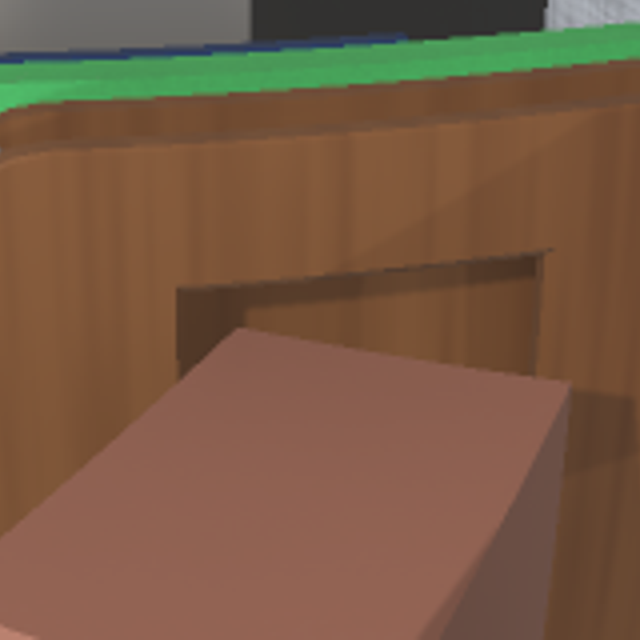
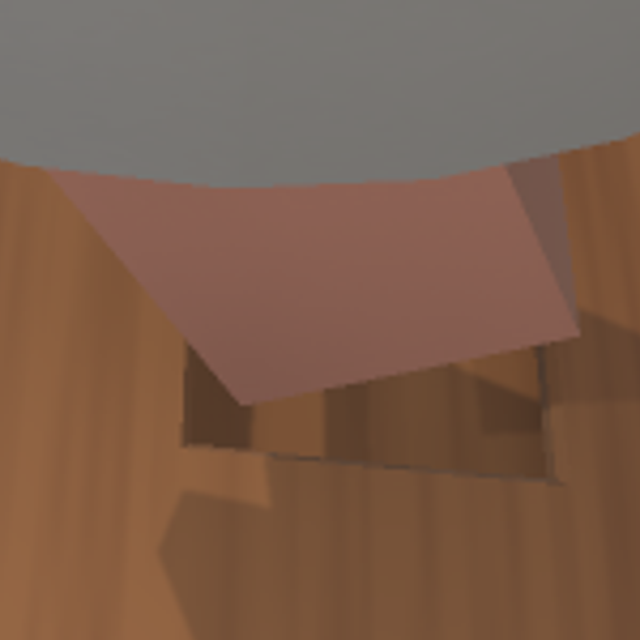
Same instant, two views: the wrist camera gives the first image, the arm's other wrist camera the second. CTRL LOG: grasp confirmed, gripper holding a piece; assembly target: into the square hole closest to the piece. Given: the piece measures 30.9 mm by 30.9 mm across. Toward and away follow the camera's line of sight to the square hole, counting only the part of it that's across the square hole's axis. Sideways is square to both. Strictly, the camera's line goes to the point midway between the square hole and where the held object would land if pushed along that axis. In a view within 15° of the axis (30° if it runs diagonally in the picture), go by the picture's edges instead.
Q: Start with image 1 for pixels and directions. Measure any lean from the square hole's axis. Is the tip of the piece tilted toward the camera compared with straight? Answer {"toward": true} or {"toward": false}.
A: {"toward": false}
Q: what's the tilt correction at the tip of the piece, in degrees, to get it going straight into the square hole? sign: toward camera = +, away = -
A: +17°
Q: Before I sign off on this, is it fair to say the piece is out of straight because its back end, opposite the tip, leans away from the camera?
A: No
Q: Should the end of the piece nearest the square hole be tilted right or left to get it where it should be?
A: left
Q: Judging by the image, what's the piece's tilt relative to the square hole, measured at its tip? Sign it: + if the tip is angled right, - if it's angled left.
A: 30°
